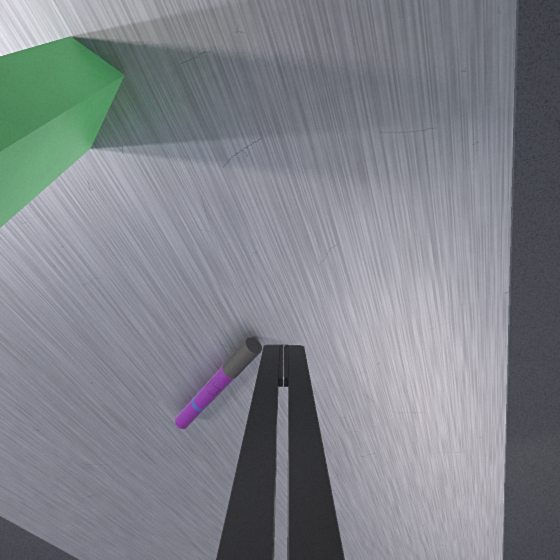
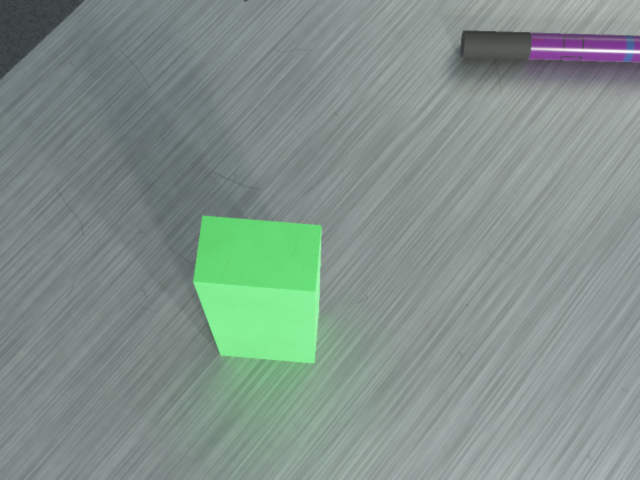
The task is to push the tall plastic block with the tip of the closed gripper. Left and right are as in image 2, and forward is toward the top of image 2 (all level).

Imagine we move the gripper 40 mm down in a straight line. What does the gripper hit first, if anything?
Nothing
